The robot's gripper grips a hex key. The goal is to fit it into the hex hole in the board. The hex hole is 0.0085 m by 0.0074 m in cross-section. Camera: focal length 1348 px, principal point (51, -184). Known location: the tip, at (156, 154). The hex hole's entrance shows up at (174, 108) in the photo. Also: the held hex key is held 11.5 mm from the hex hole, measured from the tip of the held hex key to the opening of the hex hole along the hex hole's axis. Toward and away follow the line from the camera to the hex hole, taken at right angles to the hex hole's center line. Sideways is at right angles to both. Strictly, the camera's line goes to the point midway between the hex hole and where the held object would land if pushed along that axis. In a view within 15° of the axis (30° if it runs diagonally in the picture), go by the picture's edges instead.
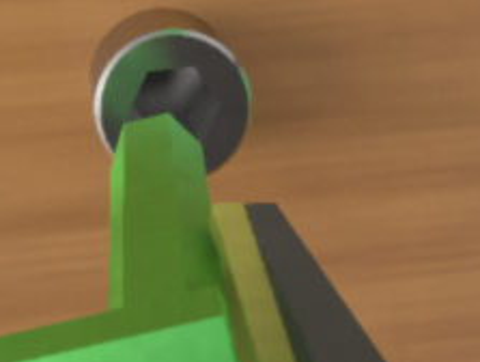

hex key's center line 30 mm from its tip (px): (167, 328)
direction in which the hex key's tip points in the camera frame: [0.05, -0.10, 0.99]
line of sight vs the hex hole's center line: 17°
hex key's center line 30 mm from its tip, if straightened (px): (208, 307)
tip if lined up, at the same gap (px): (190, 146)
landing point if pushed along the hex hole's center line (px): (142, 115)
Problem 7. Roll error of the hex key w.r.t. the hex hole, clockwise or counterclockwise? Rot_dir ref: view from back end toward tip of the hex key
counterclockwise
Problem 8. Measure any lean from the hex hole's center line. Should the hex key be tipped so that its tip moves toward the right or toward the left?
Its tip should move toward the left.
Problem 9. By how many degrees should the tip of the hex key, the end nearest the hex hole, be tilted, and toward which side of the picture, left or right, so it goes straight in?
5° to the left
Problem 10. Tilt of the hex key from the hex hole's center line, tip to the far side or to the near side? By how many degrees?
near side, 1°
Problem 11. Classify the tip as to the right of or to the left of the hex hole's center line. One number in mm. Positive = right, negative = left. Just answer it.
-2.9
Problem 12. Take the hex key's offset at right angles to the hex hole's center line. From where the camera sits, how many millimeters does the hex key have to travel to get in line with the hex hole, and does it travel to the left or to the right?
2.9 mm, to the right
